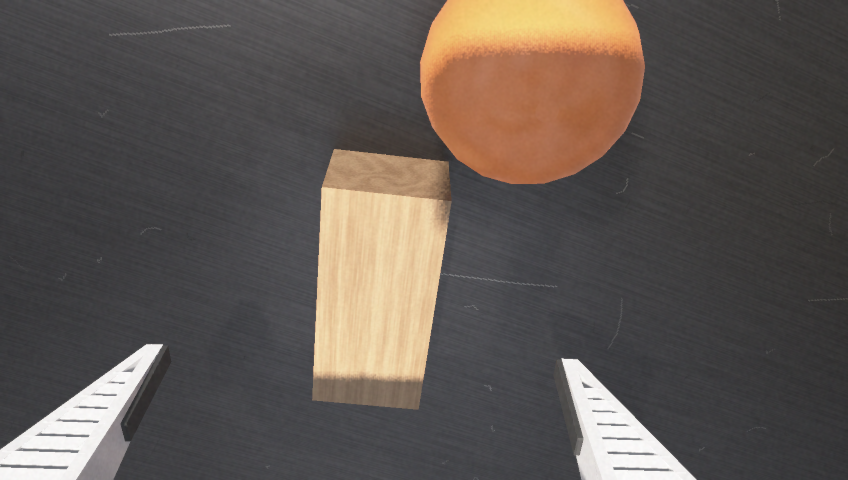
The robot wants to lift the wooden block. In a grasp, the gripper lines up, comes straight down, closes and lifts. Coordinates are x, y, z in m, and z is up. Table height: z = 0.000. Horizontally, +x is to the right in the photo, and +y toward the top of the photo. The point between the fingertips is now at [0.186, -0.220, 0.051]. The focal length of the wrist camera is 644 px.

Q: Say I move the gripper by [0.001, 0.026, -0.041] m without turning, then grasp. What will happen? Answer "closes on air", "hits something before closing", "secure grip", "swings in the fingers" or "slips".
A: secure grip
